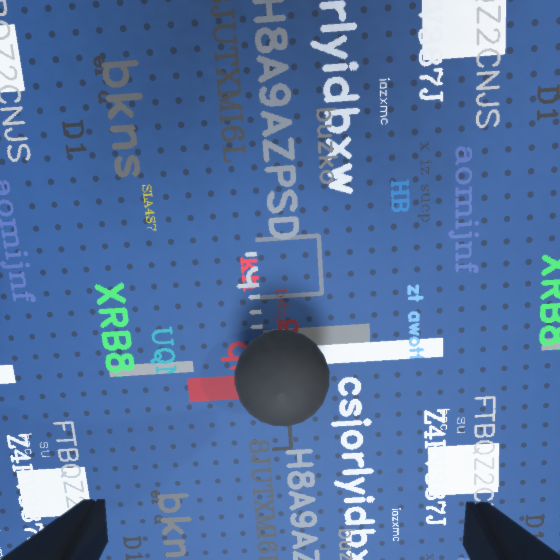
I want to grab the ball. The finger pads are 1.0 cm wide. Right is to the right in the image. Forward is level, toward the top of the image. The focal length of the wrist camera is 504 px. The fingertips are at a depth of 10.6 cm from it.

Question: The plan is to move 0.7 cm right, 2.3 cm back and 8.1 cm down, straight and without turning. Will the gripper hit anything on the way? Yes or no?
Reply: No

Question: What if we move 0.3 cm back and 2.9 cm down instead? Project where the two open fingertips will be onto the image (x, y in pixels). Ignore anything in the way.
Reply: [144, 457] and [424, 459]

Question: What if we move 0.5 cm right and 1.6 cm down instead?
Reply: [151, 475] and [462, 477]

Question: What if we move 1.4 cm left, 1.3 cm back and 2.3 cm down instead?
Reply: [87, 504] and [374, 506]
